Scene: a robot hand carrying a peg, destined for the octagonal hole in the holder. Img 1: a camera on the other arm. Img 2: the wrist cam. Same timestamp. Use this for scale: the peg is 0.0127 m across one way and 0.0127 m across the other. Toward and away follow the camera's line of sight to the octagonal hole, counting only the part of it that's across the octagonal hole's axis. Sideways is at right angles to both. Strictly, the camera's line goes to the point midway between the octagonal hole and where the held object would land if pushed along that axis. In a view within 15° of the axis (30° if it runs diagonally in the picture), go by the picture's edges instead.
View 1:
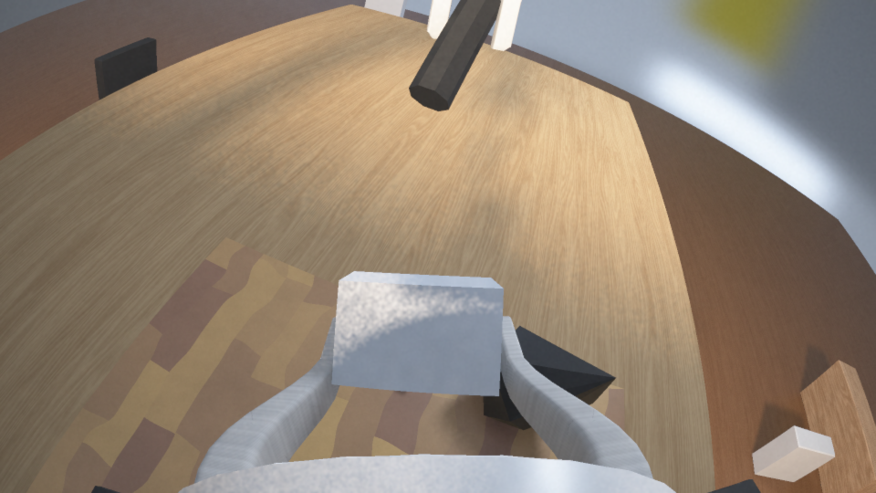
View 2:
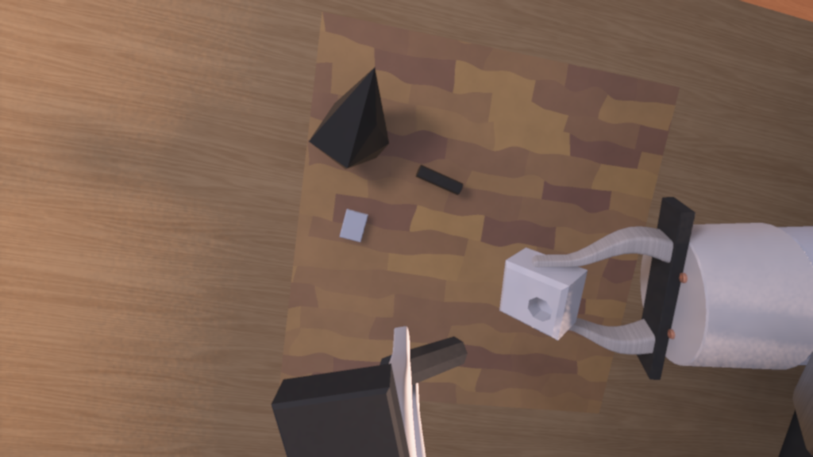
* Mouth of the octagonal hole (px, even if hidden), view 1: (416, 280)
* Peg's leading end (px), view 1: (428, 98)
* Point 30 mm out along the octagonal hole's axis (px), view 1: (424, 160)
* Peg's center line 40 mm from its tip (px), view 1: (479, 7)
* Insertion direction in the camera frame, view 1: [-0.05, 0.98, -0.21]
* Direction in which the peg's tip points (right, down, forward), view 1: [-0.42, 0.90, -0.13]
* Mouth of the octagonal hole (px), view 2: (539, 309)
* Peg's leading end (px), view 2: (454, 351)
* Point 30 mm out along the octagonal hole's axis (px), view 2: (508, 335)
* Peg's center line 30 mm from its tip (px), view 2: (414, 365)
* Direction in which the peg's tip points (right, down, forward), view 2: [0.64, 0.06, 0.77]
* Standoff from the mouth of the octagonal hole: 55.8 mm
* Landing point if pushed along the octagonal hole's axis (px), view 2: (518, 301)
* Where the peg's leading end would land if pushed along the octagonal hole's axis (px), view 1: (416, 286)

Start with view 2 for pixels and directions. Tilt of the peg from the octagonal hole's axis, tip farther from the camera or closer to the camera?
Farther

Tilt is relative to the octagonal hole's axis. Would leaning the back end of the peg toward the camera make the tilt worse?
Yes

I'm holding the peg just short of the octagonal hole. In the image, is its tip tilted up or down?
Down

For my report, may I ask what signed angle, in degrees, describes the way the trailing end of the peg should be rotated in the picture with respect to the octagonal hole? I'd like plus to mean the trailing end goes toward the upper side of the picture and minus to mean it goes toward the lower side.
-9°

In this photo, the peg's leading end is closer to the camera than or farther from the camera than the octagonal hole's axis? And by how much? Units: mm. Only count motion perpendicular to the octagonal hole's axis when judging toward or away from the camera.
Farther, 7.7 mm

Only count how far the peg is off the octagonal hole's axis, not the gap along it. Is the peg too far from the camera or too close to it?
Too far from the camera, by 7.7 mm.

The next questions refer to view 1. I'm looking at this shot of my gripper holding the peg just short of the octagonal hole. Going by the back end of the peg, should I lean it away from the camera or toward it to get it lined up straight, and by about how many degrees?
Away from the camera, 5°

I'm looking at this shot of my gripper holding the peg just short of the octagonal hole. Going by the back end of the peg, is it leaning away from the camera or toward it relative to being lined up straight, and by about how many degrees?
Toward the camera, 5°
